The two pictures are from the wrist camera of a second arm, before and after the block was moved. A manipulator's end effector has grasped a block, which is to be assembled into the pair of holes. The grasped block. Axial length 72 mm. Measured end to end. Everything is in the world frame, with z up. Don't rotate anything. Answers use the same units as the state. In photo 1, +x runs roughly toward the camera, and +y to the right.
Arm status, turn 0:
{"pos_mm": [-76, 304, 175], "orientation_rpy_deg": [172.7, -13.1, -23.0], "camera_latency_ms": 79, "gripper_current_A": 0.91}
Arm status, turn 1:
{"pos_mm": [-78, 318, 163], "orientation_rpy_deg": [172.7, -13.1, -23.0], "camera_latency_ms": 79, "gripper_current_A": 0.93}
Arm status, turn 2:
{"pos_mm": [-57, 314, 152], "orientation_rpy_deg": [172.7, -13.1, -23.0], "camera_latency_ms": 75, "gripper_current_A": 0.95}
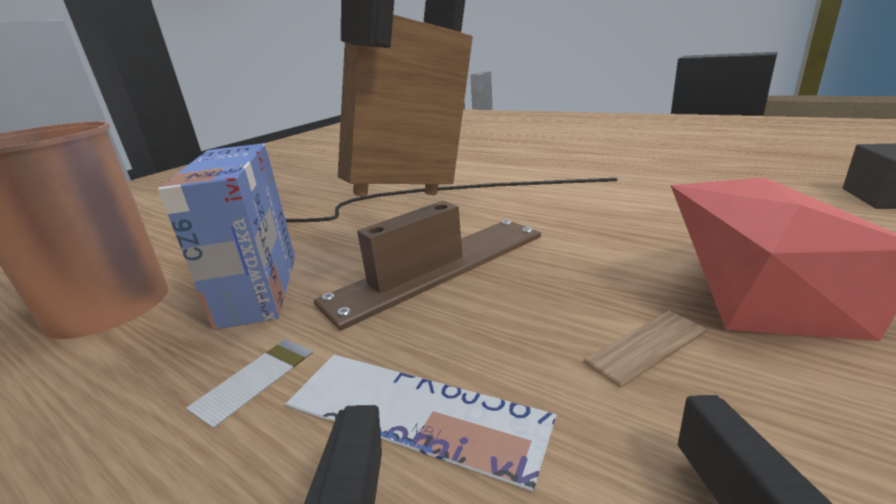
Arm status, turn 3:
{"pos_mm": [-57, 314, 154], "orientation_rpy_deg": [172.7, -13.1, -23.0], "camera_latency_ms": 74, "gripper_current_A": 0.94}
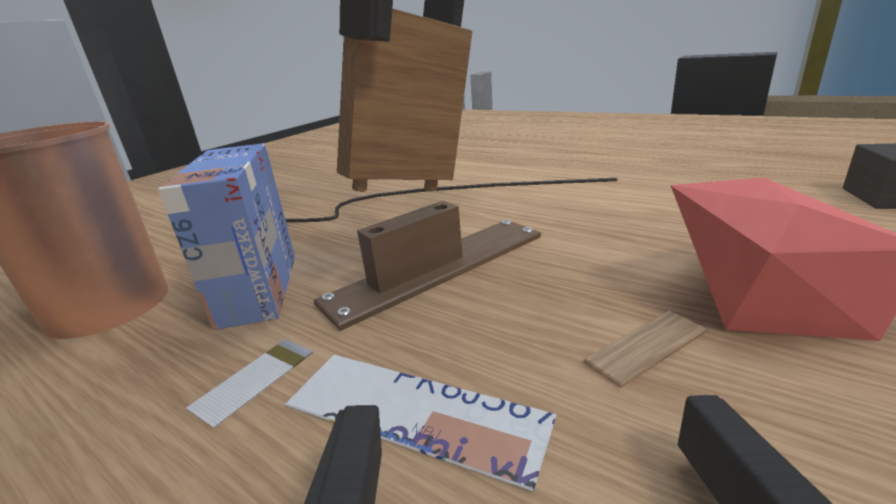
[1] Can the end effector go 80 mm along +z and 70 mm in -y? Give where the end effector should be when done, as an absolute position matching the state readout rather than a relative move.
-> [-57, 244, 234]
